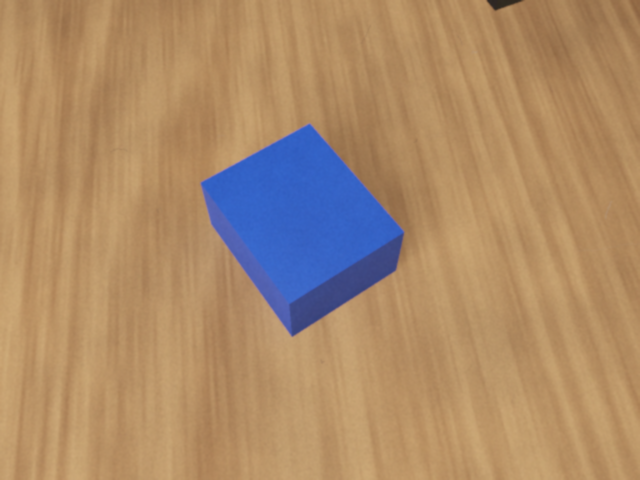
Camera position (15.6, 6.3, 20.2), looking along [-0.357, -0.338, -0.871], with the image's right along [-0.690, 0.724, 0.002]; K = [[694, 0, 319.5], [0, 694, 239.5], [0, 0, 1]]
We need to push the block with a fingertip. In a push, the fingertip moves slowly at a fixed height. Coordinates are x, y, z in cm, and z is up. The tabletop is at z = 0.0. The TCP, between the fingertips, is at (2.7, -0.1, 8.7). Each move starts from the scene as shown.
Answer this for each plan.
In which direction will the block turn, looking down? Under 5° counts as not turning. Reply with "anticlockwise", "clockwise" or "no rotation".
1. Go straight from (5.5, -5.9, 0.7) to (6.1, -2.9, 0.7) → clockwise
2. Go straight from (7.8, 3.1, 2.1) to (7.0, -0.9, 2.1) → anticlockwise
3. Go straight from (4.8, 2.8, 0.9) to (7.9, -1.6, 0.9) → clockwise
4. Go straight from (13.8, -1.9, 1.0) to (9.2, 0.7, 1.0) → anticlockwise
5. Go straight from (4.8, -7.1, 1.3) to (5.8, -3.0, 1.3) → clockwise
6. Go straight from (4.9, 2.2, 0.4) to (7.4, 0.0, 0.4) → clockwise
